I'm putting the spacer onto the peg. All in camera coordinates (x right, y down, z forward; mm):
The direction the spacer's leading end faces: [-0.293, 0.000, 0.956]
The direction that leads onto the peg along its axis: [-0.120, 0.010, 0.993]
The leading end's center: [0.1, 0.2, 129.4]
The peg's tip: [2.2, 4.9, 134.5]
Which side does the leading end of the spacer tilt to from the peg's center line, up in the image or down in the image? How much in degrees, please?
Up, 0.6 degrees
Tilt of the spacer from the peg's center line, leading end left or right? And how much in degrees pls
Left, 10.1 degrees
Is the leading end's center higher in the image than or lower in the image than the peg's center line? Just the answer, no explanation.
Higher
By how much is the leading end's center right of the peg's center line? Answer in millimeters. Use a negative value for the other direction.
-3
